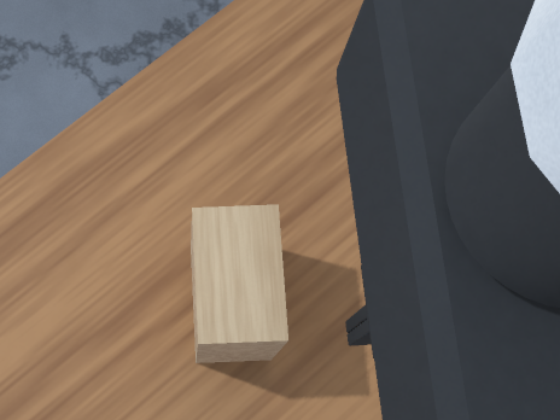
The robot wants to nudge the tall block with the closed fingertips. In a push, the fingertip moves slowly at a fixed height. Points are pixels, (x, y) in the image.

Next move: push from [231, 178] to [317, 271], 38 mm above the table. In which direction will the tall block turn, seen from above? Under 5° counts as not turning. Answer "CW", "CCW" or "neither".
CW
